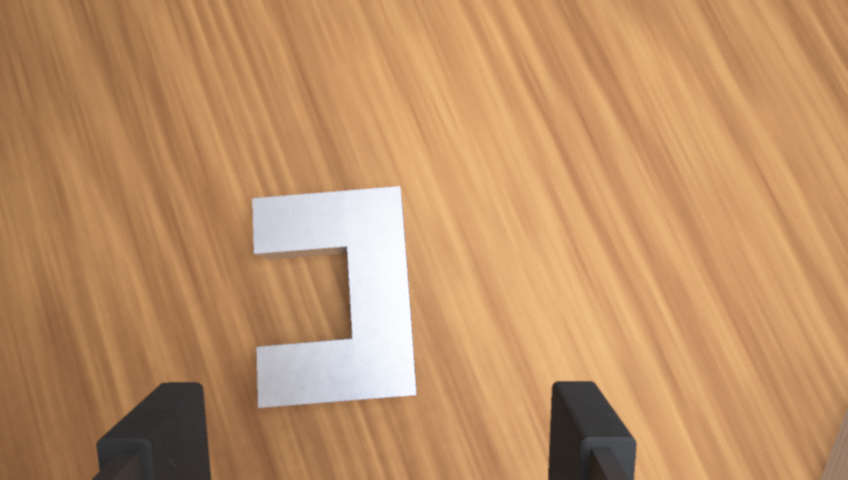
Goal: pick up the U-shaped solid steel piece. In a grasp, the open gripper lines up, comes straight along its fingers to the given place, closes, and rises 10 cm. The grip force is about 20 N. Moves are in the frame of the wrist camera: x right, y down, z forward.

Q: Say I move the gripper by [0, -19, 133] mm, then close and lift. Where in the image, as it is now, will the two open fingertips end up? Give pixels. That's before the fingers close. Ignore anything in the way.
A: [327, 287] and [479, 287]

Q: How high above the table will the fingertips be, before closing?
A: 10 mm

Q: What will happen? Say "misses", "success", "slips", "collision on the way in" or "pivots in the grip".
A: success
